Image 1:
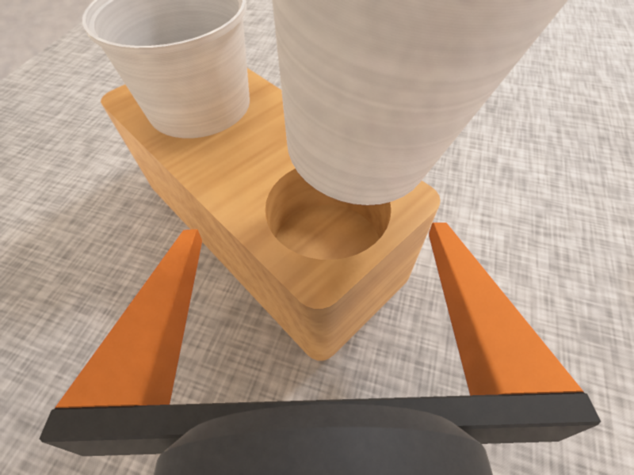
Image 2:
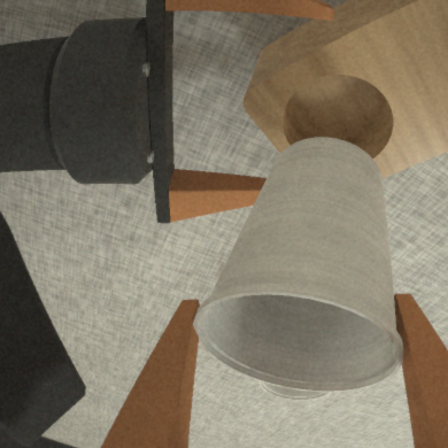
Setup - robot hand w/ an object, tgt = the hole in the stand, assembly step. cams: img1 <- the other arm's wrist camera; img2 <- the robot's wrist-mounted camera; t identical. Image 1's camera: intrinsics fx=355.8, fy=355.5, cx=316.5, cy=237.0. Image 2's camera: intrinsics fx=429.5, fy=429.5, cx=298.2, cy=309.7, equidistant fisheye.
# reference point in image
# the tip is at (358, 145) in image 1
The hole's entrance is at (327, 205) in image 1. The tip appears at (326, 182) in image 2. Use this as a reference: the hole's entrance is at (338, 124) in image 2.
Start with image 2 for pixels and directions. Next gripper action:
Tilt the object's tail end 7 degrees to the right and 5 degrees toward the viewer, pivoting on its tip. Move the object 4.7 mm to the right and 6.6 mm toward the viewer. Then push it straight in.
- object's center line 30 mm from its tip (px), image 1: (392, 30)
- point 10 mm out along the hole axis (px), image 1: (328, 184)
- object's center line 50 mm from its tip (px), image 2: (303, 311)
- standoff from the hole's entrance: 27.7 mm
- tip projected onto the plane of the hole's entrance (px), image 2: (326, 140)
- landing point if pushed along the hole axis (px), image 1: (351, 212)

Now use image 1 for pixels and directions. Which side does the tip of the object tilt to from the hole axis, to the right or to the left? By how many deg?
left, 8 degrees

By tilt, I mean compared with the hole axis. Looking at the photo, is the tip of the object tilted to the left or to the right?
To the left.

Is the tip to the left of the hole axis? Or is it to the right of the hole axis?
right

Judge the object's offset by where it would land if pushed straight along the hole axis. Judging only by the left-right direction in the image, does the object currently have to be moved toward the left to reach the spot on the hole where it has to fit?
Yes
